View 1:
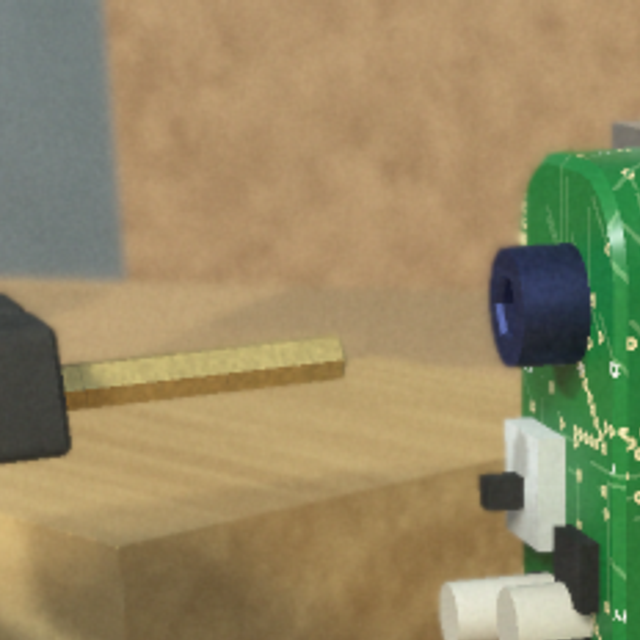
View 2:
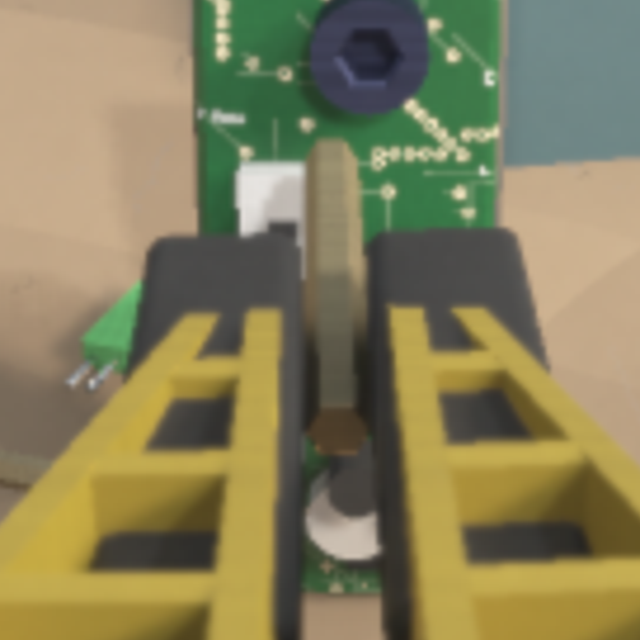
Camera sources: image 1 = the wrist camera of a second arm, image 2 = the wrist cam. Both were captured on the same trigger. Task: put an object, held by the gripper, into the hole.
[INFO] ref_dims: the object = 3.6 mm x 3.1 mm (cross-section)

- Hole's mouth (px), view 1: [505, 307]
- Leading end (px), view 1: [340, 356]
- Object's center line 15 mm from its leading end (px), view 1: [145, 378]
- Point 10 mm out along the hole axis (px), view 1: [378, 315]
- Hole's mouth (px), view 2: [369, 58]
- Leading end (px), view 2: [330, 160]
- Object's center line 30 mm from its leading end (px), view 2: [337, 393]
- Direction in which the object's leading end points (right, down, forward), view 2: [0.01, -0.39, 0.92]
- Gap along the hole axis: 12 mm
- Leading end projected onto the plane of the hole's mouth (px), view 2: [336, 98]
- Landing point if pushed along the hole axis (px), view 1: [496, 345]

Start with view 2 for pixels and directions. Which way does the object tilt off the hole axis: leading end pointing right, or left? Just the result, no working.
Left

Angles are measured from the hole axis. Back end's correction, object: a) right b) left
b

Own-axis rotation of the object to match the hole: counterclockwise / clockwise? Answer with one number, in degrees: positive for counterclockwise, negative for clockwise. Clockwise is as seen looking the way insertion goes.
-1

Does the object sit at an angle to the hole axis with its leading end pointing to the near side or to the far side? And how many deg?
Near side, 2 degrees

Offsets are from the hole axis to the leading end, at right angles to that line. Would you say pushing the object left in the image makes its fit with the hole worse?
Yes

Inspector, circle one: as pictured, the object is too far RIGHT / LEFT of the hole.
Left

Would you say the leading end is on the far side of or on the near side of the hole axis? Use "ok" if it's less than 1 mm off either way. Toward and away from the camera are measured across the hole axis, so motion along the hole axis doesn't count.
Far side

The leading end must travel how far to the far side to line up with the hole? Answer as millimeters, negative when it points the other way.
-3
